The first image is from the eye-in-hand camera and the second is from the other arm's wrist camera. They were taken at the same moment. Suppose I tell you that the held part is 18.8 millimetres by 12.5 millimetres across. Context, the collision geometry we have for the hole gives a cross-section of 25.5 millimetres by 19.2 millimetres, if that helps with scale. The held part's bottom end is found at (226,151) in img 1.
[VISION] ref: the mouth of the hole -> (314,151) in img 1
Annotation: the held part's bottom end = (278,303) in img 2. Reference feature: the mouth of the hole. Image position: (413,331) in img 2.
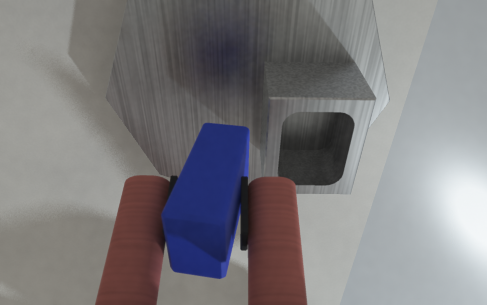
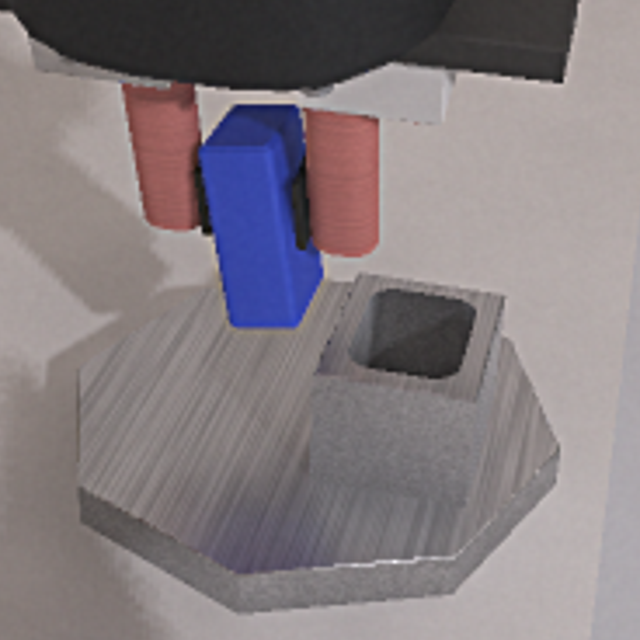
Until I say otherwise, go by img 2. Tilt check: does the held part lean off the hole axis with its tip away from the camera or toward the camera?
toward
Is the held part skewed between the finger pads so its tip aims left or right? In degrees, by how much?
9° right
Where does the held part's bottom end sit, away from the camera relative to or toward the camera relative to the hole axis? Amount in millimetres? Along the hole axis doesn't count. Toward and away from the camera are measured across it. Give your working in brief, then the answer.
Img 2: tip at (278,303), hole at (413,331)
Img 1: tip at (226,151), hole at (314,151)
Let g be the gap along the axis, d the offset away from img 2's camera, and s the offset to the right in img 2
s ≈ -23.6 mm
In img 2 it looks 3.2 mm out along the axis: 0.83 g + 0.55 d + 0.03 s = 3.2
In img 1 it looks -5.6 mm out along the axis: 0.63 g - 0.77 d + 0.09 s = -5.6
Solving: g = 1.1 mm, d = 5.4 mm
So: 5.4 mm away
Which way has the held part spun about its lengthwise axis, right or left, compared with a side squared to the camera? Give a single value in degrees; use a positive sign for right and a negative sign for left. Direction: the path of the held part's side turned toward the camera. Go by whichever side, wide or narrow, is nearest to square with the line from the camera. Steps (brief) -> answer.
Across its tip, its midline runs from (248,302) to (308,303)
Square to the camera, that would run from (247,308) to (309,298)
So it's rolled about 21° left
So: -21
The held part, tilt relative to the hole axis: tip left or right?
right
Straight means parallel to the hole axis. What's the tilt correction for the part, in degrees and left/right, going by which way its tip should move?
9° left
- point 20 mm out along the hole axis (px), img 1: (327,203)
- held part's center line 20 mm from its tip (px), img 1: (210,202)
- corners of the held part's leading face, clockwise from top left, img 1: (206,123), (246,127), (245,177), (209,173)
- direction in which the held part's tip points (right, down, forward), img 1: [0.16, -0.59, 0.79]
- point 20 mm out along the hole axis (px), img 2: (421,230)
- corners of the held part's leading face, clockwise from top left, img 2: (262,278), (320,279), (294,329), (234,327)
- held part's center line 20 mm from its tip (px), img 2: (261,199)
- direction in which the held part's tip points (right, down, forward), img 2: [0.11, 0.87, 0.47]
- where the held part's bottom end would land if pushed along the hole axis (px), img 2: (278,308)
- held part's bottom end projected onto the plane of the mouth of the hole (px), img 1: (227,149)
